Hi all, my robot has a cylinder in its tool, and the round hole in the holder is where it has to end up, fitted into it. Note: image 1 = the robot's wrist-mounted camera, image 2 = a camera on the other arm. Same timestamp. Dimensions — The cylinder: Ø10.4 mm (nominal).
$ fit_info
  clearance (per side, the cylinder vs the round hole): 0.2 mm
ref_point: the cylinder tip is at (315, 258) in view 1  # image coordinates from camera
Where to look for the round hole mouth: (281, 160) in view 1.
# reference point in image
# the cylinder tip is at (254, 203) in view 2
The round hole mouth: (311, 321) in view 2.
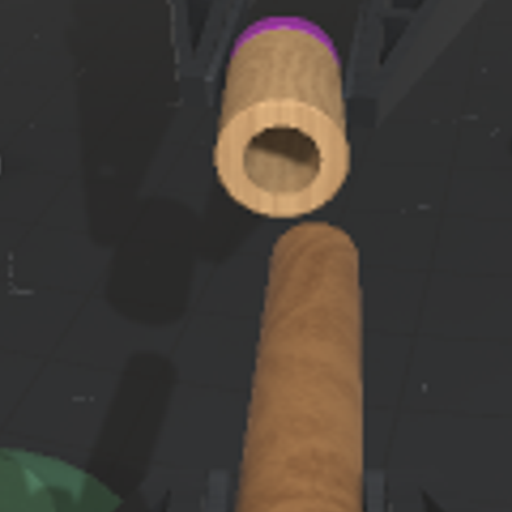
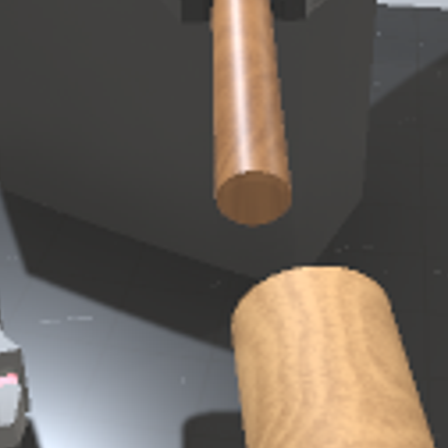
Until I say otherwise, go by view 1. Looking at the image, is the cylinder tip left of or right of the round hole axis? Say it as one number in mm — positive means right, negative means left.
4.2

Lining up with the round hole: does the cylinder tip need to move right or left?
left

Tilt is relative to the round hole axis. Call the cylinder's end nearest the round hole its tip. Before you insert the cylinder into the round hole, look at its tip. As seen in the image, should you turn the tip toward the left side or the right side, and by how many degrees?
The left side, 2.4 degrees

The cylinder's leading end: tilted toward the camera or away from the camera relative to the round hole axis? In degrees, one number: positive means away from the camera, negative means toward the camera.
4.9

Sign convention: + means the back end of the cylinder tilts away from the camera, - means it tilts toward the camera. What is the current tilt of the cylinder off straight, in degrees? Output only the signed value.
-4.9
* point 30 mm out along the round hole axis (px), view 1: (279, 267)
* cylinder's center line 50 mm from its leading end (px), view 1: (300, 499)
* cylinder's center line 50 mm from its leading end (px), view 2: (241, 9)
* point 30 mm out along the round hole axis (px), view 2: (280, 171)
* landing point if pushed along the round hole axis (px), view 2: (275, 332)
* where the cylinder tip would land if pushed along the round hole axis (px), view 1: (312, 170)

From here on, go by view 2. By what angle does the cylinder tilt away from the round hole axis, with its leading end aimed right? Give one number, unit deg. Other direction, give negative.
-3.1
